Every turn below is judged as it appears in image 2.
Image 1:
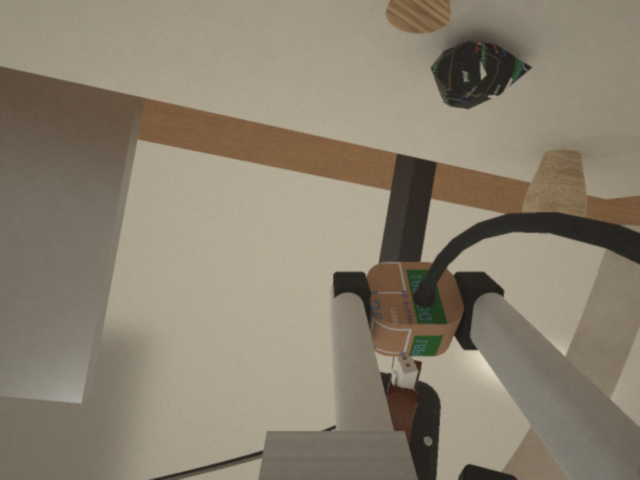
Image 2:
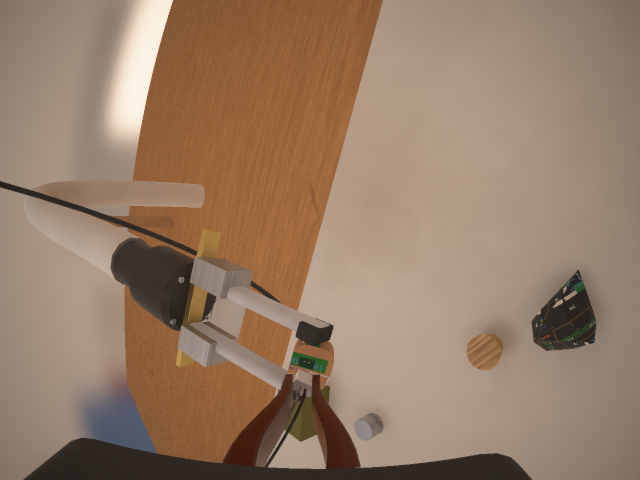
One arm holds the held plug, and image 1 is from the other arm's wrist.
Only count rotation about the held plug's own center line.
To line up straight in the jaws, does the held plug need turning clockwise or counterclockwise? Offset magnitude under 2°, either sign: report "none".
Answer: Counterclockwise
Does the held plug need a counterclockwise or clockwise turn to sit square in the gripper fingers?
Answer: Counterclockwise
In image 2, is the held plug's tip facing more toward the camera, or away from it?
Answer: Away
